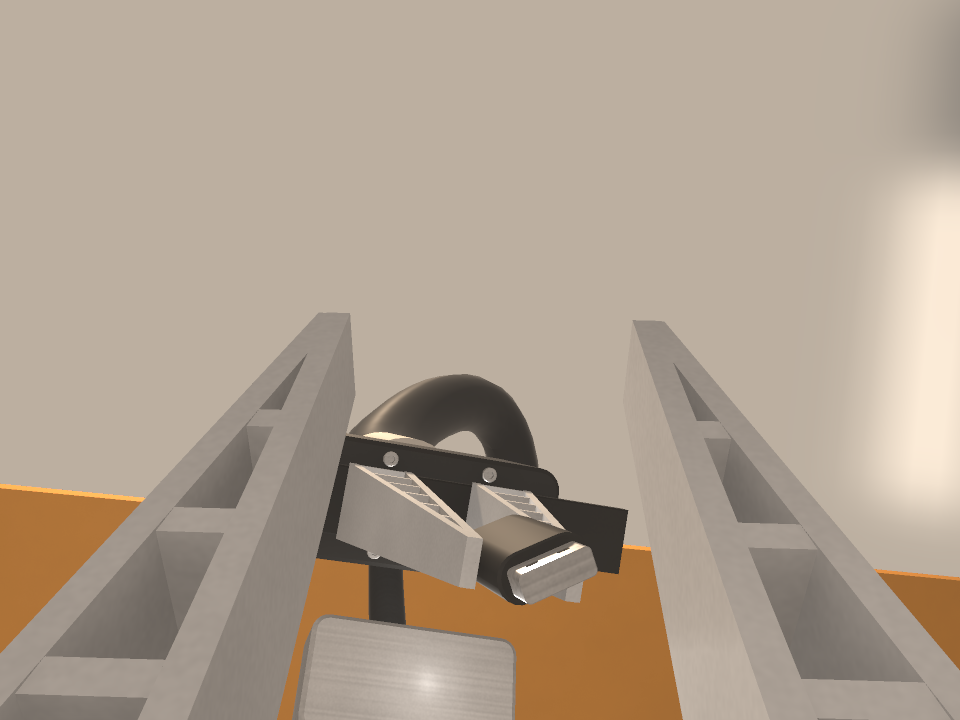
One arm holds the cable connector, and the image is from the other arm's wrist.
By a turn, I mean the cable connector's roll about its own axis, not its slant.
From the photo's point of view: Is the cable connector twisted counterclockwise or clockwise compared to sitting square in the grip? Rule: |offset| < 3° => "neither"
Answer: Counterclockwise
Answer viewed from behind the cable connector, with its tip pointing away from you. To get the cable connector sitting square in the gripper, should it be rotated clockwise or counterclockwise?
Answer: Counterclockwise
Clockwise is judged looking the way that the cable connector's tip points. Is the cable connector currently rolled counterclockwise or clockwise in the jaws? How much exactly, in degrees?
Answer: Clockwise, 29.1°
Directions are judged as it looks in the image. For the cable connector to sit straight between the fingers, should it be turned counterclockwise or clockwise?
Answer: Clockwise
